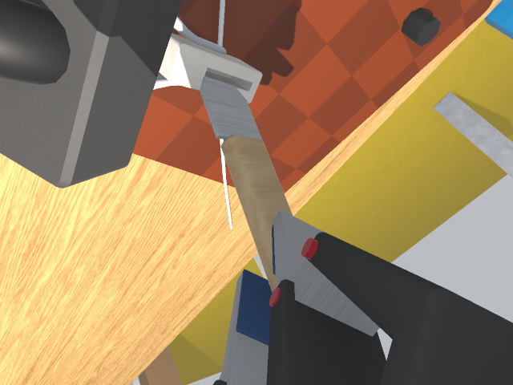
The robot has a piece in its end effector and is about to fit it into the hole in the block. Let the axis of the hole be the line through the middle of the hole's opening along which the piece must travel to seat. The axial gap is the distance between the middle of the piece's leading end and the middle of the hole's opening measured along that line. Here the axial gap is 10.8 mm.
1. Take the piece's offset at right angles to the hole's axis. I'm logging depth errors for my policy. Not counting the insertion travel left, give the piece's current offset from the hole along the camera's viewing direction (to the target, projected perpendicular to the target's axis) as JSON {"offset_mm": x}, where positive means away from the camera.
{"offset_mm": -13}
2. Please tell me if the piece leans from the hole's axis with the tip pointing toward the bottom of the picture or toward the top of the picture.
Up
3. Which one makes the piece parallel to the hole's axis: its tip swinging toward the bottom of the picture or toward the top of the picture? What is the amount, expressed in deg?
28° down
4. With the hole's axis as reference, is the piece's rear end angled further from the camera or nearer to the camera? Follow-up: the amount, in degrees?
12° further
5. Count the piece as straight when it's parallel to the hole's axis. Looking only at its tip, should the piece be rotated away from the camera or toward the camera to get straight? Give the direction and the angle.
Away from the camera, 12°
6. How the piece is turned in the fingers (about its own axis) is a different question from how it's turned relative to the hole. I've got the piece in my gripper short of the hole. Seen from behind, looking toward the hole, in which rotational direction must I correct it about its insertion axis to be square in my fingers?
Clockwise
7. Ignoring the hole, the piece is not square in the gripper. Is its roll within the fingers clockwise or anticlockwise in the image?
Anticlockwise
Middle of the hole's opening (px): (230, 80)
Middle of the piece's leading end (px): (219, 81)
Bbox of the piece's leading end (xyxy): [203, 76, 234, 87]
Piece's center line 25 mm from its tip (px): (236, 126)
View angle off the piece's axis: 54°
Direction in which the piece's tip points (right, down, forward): [-0.33, -0.90, 0.29]
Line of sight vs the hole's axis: 38°
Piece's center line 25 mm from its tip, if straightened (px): (248, 103)
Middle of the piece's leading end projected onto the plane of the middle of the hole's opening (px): (208, 73)
